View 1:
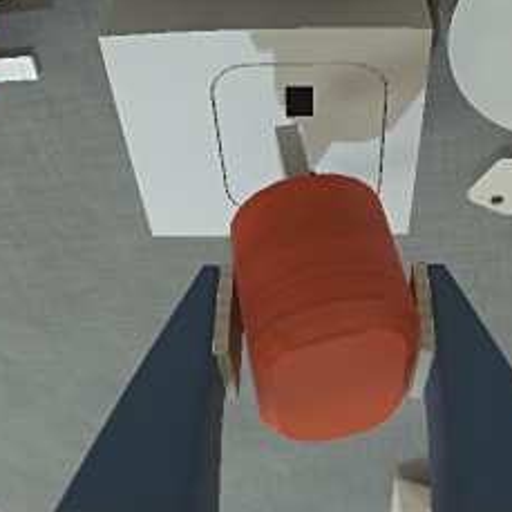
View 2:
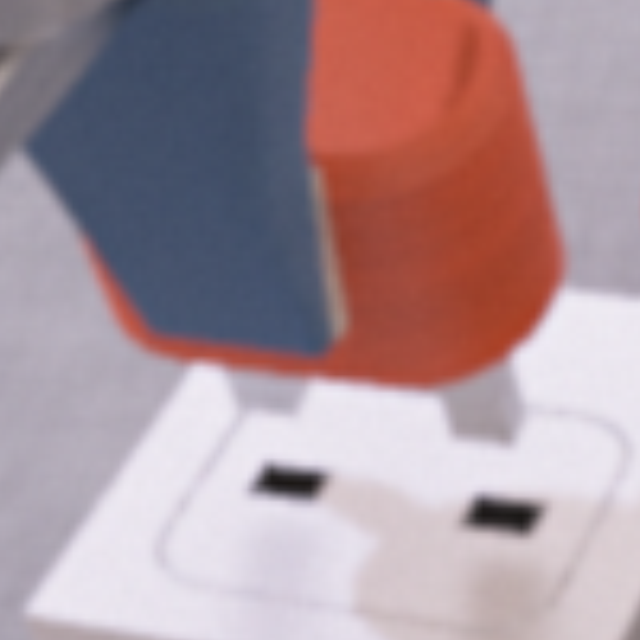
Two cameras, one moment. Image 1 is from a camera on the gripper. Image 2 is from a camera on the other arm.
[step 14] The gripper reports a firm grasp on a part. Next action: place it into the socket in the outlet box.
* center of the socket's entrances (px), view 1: (301, 144)
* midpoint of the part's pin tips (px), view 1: (288, 178)
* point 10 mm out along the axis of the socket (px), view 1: (300, 181)
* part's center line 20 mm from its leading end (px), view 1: (308, 262)
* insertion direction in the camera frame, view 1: [0.00, -0.78, 0.62]
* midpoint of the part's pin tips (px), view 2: (381, 416)
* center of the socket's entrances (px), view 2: (395, 498)
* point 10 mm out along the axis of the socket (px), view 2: (380, 415)
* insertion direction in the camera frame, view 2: [0.11, 0.75, 0.65]
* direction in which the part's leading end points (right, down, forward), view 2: [0.18, 0.61, 0.77]
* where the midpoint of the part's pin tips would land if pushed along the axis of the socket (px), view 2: (393, 482)
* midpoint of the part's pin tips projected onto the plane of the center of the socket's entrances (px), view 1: (289, 148)
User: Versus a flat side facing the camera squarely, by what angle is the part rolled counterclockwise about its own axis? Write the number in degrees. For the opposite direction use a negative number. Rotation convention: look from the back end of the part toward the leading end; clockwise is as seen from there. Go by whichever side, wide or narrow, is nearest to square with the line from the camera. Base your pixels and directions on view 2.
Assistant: -34
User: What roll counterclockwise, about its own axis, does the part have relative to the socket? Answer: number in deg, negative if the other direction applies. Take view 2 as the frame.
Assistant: 0
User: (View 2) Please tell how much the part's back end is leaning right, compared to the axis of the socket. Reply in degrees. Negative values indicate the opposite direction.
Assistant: -6
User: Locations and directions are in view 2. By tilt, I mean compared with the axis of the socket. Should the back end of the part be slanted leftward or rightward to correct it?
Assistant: It should be slanted rightward.
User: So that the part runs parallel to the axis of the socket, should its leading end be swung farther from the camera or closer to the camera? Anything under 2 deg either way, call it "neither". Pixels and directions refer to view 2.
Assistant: closer
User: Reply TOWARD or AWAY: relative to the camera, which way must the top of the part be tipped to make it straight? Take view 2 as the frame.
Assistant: AWAY
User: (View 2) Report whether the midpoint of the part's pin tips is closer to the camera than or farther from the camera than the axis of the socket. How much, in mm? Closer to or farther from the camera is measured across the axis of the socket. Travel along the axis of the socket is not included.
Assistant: 2.5 mm farther
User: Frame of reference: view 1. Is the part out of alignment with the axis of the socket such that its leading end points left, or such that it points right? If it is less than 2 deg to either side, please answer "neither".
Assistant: left
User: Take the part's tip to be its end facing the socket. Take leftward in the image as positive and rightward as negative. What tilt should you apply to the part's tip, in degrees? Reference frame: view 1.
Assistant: -11°
